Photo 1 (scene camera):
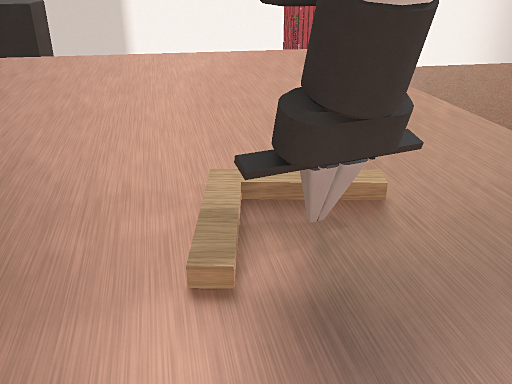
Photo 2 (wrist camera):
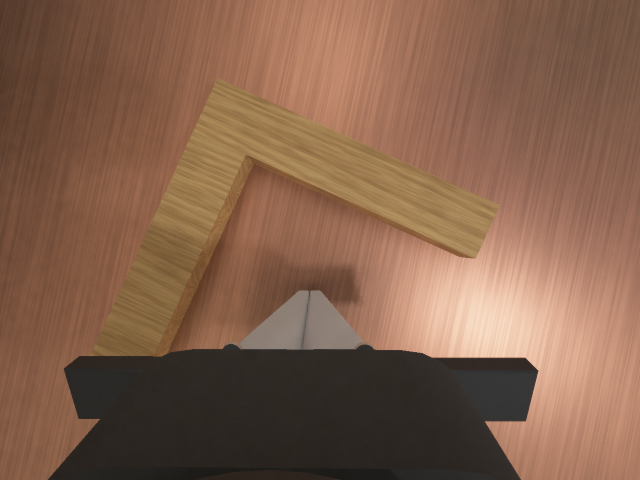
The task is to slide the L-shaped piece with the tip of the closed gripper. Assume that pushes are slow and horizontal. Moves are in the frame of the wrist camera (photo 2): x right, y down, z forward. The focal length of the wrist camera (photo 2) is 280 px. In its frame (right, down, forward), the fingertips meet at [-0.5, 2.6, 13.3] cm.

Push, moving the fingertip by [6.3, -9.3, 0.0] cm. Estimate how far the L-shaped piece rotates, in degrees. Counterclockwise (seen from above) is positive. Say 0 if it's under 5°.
32

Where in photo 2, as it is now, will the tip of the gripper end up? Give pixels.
[442, 99]

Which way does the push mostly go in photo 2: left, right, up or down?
up

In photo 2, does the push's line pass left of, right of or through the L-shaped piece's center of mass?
Right of it

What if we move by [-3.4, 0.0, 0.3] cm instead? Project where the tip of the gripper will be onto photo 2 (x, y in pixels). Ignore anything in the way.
[239, 293]
